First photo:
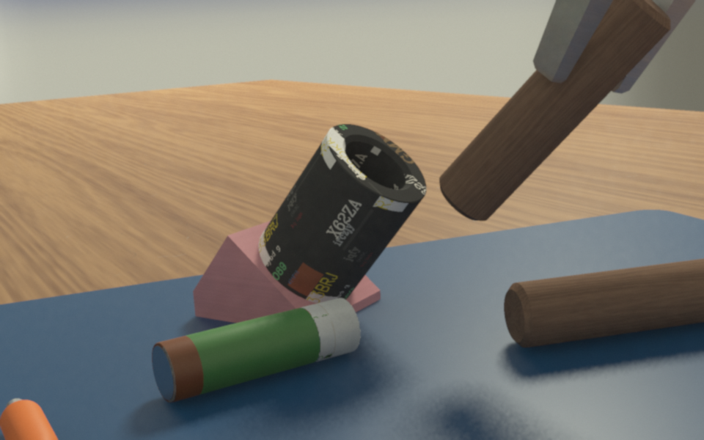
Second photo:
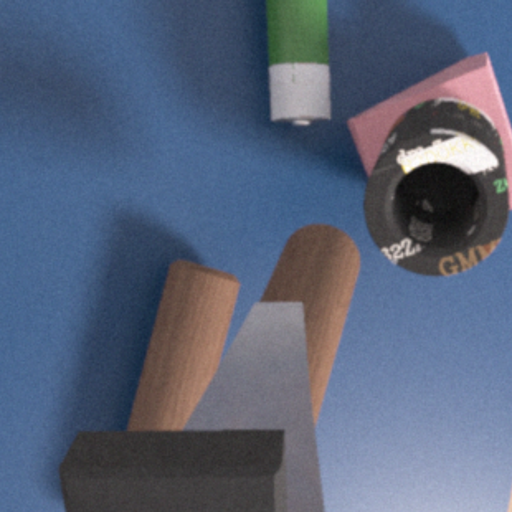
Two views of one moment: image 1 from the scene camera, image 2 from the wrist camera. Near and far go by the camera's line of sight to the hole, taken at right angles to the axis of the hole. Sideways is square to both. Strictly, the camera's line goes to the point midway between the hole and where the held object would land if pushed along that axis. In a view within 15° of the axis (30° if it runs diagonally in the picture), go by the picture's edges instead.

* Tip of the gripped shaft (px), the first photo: [460, 201]
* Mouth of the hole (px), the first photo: [378, 161]
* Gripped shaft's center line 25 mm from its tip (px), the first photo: [509, 148]
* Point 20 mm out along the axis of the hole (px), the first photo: [408, 118]
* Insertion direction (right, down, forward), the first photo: [-0.50, 0.70, 0.51]
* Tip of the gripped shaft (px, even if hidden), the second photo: [322, 256]
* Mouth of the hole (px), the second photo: [435, 207]
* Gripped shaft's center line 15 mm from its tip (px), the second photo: [313, 282]
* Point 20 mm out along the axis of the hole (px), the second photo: [432, 230]
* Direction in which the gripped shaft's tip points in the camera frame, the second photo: [0.13, -0.58, 0.80]
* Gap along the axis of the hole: 0.0113 m
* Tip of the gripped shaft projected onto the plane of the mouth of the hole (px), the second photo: [329, 243]
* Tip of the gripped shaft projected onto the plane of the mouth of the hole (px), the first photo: [441, 225]
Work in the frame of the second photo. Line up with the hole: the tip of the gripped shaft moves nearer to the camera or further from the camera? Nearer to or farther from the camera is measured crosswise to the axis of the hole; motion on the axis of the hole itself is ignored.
Nearer
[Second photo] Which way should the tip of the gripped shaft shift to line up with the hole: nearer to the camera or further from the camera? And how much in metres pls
Nearer, 0.0195 m
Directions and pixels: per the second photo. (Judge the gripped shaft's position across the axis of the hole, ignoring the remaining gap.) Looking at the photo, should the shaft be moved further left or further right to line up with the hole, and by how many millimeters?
Further right, 25.9 mm
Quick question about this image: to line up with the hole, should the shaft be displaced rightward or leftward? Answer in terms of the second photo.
It should be displaced rightward.
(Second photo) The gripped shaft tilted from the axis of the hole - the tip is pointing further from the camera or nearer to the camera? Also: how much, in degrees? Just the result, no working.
Nearer, 7°
